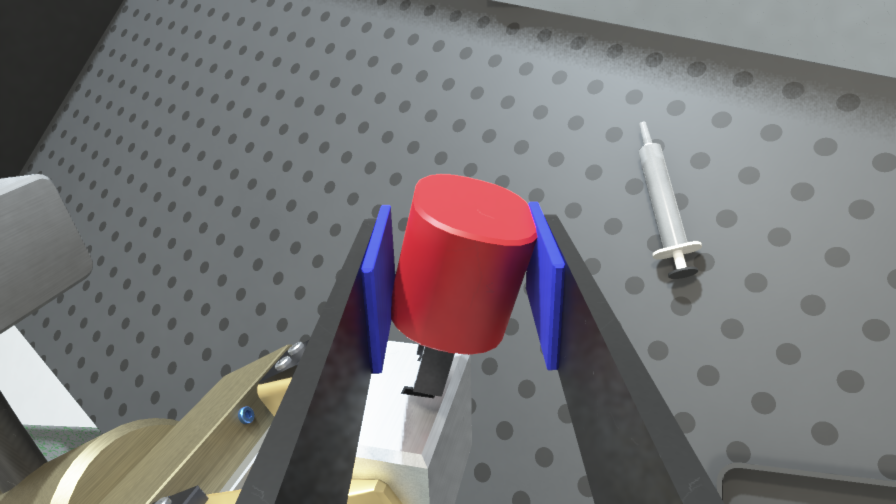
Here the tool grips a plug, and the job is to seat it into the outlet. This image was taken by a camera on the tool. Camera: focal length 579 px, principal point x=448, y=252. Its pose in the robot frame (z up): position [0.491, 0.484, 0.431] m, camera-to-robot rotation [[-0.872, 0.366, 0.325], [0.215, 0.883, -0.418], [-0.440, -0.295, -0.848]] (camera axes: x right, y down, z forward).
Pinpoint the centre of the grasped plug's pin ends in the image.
x=428, y=373

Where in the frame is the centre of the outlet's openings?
x=426, y=375

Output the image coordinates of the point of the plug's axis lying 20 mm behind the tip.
x=449, y=299

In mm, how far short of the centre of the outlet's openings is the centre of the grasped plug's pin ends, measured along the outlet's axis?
2.7 mm

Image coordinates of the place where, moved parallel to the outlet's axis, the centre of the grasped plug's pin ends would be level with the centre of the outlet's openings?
x=428, y=383

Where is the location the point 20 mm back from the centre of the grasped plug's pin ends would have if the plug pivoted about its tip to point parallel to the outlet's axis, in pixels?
x=424, y=295

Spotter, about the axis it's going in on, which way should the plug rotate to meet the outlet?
Clockwise

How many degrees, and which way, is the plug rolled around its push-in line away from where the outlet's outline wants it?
14° counterclockwise.

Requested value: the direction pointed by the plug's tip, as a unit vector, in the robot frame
[0.66, 0.53, -0.53]

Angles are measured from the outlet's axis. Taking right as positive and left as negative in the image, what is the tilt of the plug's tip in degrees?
-15°

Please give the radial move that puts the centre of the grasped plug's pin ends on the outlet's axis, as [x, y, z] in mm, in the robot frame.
[1.0, -2.6, -1.9]

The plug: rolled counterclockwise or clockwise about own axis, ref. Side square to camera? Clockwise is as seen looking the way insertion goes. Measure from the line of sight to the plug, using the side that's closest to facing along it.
counterclockwise

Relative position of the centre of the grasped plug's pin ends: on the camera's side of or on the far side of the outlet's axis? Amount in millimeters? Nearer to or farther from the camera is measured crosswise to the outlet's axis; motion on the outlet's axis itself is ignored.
3.3 mm to the camera's side

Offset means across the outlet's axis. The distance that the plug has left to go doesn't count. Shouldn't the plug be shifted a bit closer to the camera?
No

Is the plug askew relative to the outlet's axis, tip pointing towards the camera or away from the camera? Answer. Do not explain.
away

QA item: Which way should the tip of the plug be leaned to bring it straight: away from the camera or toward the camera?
The tip should be leaned 4° toward the camera.

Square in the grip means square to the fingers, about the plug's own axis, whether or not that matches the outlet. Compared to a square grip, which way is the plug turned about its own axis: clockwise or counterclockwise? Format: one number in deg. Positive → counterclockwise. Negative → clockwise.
0

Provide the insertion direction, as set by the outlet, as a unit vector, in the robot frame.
[0.44, 0.64, -0.63]
